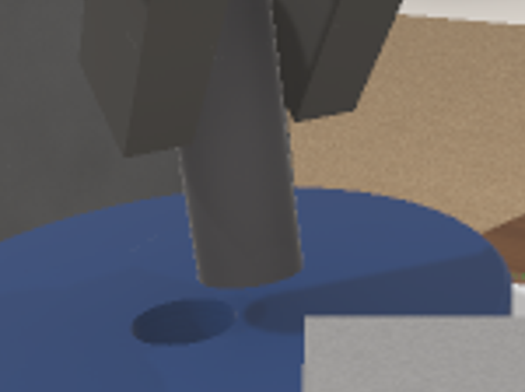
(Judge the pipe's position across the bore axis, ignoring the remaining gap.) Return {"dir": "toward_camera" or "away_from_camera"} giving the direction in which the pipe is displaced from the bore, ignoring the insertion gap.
{"dir": "toward_camera"}

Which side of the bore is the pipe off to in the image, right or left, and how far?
Right, 14 mm

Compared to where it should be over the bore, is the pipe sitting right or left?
right

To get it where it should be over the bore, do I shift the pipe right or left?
left

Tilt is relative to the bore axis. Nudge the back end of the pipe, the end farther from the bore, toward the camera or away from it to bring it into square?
Toward the camera

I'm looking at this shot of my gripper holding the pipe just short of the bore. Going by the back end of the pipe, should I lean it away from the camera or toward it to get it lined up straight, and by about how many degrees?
Toward the camera, 6°

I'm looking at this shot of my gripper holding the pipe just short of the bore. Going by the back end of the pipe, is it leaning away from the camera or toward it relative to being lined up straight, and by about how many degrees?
Away from the camera, 6°
